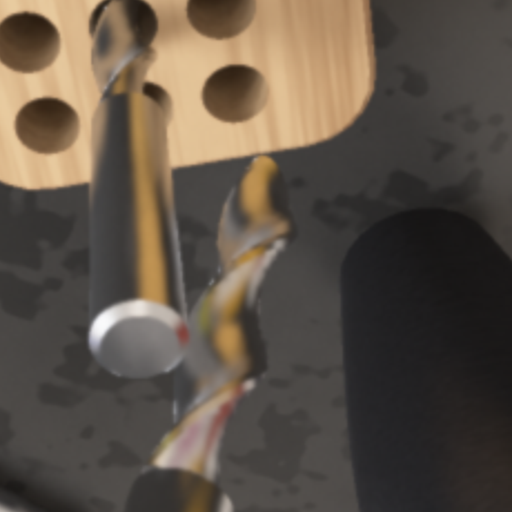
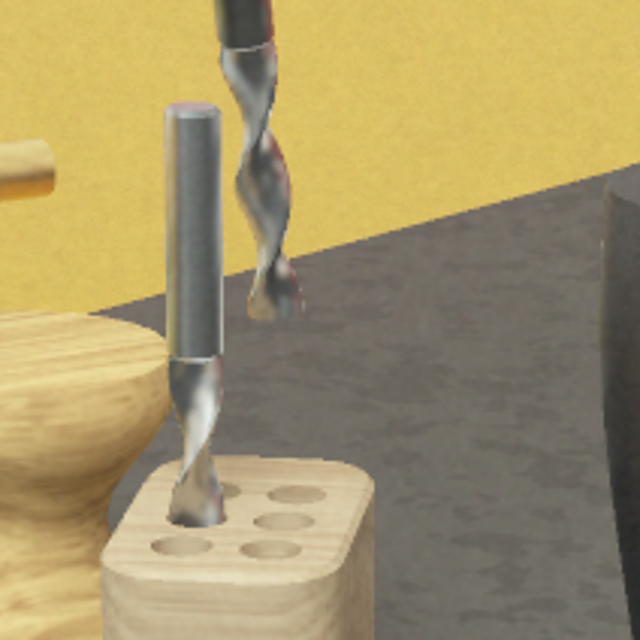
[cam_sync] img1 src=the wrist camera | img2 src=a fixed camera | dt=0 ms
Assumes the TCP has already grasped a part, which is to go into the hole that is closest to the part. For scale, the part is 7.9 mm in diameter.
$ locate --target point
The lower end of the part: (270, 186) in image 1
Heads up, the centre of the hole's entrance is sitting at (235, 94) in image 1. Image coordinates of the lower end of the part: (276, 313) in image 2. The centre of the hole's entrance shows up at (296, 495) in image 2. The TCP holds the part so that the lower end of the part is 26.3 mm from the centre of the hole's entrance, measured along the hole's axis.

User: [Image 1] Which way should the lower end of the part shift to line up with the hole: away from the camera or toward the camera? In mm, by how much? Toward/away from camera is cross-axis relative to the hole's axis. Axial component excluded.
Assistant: Away, 3.0 mm
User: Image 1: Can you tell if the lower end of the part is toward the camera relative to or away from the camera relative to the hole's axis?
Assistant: Toward
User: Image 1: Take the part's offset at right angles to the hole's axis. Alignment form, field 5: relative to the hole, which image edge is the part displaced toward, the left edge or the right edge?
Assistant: Right edge
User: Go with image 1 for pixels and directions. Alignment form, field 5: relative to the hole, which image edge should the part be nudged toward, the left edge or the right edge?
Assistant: Left edge
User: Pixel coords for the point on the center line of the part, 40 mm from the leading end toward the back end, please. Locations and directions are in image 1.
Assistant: (191, 469)
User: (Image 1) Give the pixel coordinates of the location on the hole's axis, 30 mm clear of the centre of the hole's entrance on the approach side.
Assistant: (266, 232)
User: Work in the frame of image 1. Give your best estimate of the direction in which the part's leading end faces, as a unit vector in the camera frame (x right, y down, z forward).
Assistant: [0.28, -0.44, 0.85]
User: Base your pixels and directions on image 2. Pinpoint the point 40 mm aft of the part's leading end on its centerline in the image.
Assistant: (248, 59)
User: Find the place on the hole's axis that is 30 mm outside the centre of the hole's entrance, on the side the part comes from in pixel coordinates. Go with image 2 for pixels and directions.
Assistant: (296, 291)
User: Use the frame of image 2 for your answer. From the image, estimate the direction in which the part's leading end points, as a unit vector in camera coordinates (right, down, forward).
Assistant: [0.03, 0.83, 0.55]
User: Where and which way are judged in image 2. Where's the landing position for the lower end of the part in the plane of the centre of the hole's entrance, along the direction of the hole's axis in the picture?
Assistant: (276, 491)
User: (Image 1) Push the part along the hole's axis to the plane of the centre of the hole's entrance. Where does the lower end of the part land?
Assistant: (241, 71)
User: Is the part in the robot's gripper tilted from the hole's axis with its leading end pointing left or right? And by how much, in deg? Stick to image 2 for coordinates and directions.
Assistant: Right, 5°
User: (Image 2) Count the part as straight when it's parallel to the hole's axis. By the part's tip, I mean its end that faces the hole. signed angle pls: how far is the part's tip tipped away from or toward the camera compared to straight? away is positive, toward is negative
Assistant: +15°
